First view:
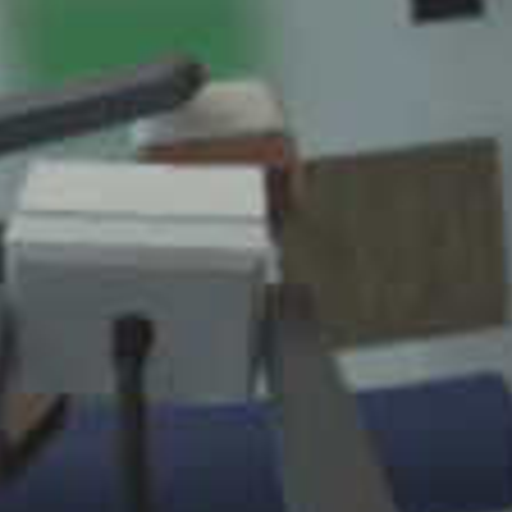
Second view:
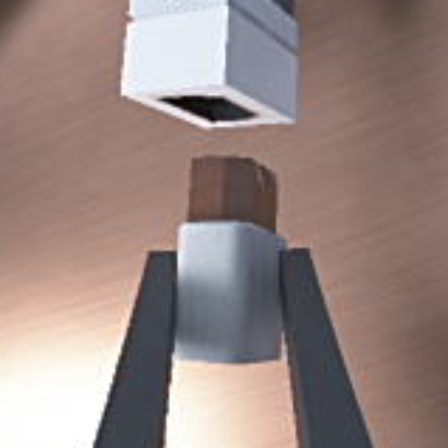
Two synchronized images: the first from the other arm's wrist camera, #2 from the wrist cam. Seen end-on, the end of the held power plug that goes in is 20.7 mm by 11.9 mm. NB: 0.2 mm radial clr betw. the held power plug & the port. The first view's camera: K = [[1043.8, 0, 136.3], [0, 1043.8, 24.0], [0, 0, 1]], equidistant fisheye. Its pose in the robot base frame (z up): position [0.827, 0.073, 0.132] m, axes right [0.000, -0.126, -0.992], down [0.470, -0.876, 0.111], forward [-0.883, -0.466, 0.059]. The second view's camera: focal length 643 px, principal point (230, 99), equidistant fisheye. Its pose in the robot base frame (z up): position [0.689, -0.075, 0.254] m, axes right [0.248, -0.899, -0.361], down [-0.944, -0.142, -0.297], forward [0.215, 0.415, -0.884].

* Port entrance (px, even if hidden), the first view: (147, 236)
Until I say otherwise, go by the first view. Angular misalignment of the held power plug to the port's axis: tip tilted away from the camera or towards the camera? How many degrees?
2.7 degrees towards
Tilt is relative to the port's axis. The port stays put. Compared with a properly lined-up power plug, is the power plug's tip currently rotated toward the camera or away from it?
The tip is rotated 2.7° toward the camera.
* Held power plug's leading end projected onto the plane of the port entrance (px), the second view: (241, 120)
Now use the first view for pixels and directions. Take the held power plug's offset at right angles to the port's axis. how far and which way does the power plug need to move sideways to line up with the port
10.8 mm left
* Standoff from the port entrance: 10.2 mm
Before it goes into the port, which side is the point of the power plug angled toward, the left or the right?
It's angled toward the right.
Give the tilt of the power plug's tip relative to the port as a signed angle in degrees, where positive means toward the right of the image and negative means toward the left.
+4.5°
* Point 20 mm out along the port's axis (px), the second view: (207, 210)
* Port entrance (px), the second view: (213, 108)
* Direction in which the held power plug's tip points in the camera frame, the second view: [0.05, -0.94, 0.33]
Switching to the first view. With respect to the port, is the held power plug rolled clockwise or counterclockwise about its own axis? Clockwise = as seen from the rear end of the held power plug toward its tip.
Clockwise
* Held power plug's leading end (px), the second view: (239, 168)
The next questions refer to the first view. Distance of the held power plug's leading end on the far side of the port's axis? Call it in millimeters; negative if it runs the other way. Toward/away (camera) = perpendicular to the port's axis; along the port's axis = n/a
0.4
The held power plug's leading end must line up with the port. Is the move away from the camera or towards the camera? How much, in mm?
0.4 mm towards
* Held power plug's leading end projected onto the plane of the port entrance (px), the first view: (223, 243)
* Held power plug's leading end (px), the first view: (223, 210)
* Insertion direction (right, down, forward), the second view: [0.05, -0.97, 0.25]
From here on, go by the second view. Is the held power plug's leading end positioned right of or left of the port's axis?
Right
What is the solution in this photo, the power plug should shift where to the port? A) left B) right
A
